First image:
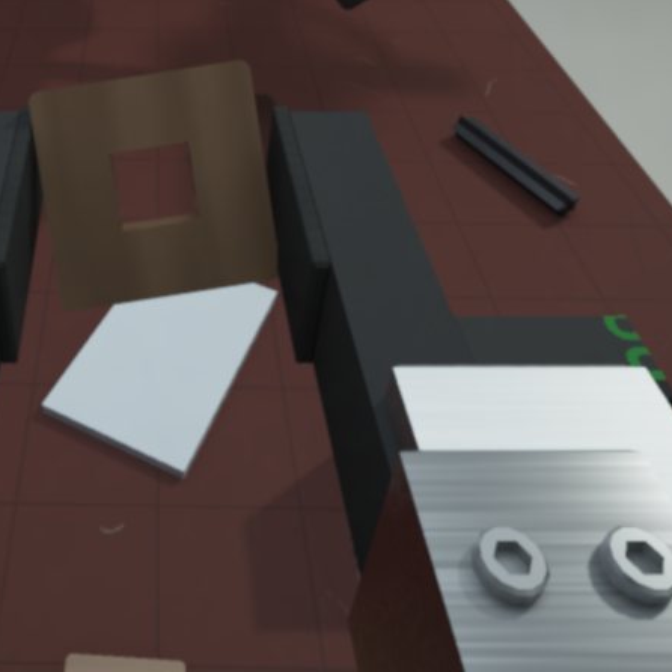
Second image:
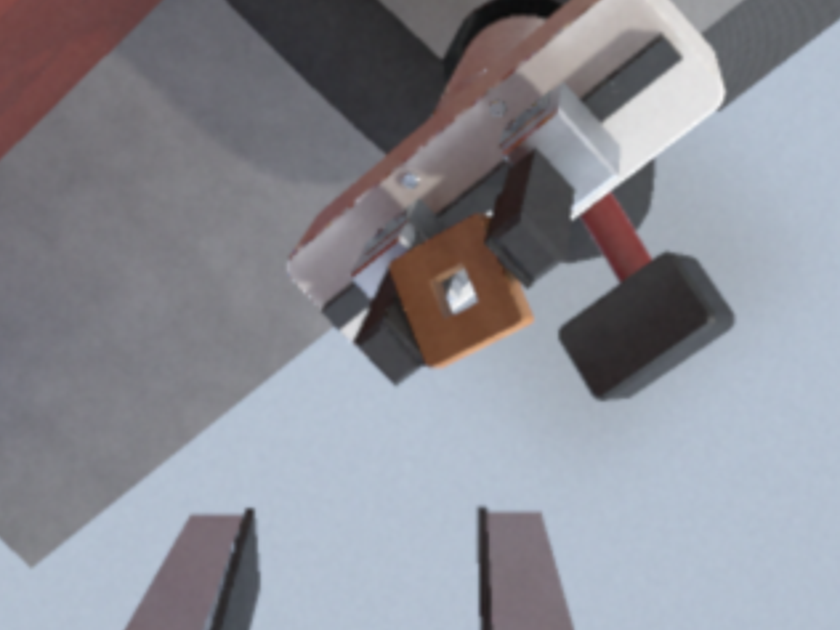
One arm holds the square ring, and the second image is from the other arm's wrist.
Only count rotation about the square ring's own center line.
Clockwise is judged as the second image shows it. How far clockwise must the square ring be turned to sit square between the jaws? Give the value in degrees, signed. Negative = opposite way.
-8.9
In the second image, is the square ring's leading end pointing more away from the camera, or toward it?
toward
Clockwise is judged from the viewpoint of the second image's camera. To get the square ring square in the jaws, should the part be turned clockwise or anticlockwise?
anticlockwise
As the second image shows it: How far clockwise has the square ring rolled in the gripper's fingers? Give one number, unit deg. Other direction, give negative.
8.9
